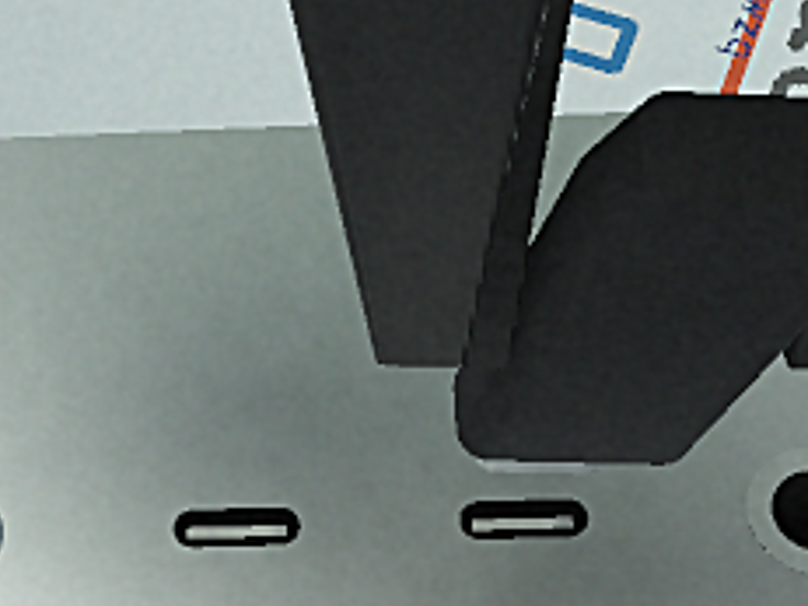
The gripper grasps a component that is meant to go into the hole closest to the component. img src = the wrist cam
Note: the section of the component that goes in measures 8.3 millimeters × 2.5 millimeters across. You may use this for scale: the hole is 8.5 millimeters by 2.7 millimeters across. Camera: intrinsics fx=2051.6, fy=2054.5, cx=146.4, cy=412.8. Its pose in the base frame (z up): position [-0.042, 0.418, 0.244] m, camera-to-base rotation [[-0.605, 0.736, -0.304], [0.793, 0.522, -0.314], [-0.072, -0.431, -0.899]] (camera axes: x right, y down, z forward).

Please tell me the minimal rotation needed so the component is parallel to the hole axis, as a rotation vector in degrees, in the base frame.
[10, 2, 0]
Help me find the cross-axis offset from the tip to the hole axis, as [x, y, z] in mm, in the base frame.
[0.0, 0.0, 0.0]
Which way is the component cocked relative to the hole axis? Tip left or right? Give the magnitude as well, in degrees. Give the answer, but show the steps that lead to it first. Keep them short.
Tip at [538, 455]
30 mm back along its center line: [696, 245]
If it were straight, that would be at [599, 201]
The difference has a component of 104.7 px right
At about 21.02 px/mm, that's 104.7 / 21.02 = 5.0 mm
Its tail end leans asin(5.0 / 30) = 10° that way, so its tip points left
Answer: 10° left
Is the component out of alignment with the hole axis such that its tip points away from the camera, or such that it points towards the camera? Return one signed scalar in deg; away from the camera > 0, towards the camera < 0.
2
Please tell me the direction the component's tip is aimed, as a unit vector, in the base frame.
[0.03, -0.17, -0.99]
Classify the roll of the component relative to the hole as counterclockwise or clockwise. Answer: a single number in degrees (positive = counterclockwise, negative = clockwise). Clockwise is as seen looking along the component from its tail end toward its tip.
0
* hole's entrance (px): [523, 519]
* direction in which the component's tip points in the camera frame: [-0.08, 0.36, 0.93]
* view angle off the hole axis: 23°
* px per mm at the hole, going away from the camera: 13.8
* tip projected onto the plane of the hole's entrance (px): [523, 519]
